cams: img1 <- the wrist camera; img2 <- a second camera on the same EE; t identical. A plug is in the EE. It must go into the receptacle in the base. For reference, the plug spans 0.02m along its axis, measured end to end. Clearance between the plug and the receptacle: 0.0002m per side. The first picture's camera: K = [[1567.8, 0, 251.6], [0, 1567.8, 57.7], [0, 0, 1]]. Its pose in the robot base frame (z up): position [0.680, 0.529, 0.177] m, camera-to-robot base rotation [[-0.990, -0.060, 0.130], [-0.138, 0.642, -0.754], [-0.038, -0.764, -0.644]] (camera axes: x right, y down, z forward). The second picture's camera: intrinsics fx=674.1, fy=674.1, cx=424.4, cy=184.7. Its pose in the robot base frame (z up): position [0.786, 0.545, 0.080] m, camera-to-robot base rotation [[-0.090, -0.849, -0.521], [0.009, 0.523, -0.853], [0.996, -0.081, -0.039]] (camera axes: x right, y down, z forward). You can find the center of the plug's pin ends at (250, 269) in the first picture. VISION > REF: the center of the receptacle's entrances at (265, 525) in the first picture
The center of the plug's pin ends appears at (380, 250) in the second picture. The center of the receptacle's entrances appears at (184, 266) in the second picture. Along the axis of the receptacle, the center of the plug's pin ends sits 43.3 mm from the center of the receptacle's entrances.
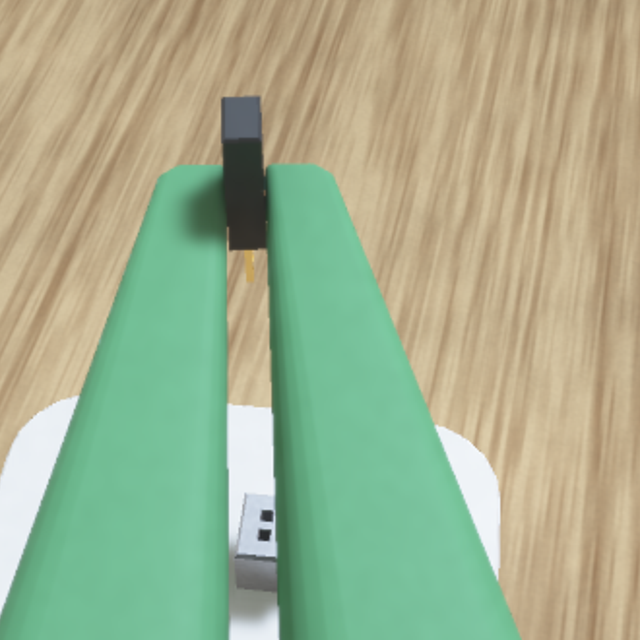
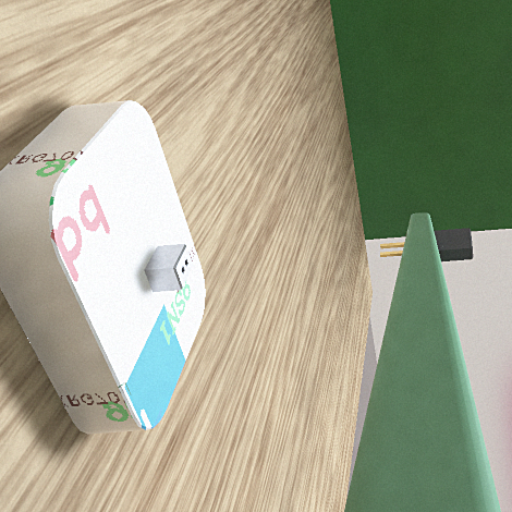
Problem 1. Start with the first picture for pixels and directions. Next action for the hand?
Roll the plug 9 deg clockwise, as seen from its back end. Then slide it straight in.
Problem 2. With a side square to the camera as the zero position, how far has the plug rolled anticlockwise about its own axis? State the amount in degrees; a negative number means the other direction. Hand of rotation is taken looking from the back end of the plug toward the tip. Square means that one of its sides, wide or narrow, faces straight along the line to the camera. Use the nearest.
-2
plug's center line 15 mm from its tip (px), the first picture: (243, 157)
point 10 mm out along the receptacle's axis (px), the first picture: (262, 473)
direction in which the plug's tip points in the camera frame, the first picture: [0.04, 0.76, 0.64]
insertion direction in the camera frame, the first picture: [0.04, 0.76, 0.64]
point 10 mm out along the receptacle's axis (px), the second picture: (229, 262)
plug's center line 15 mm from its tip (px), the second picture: (449, 245)
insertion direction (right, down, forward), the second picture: [-1.00, 0.08, 0.04]
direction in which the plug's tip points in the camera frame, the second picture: [-1.00, 0.08, 0.04]
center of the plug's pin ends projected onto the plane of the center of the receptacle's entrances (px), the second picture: (184, 265)
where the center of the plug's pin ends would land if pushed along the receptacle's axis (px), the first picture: (264, 524)
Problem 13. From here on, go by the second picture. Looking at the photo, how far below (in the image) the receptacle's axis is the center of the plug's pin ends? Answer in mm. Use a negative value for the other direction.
-0.1
